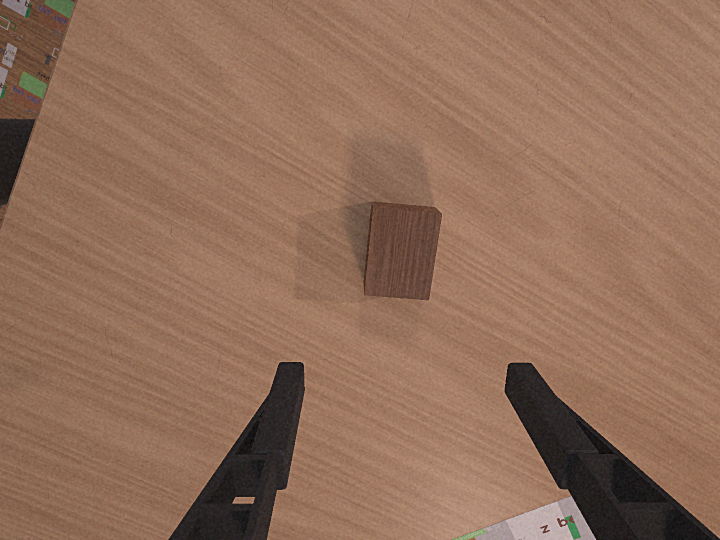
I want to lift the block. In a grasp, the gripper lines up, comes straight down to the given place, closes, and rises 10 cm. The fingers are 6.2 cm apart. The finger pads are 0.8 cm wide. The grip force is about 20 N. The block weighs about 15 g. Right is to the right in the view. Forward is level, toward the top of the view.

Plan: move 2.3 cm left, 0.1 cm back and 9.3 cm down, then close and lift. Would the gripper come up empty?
Yes.
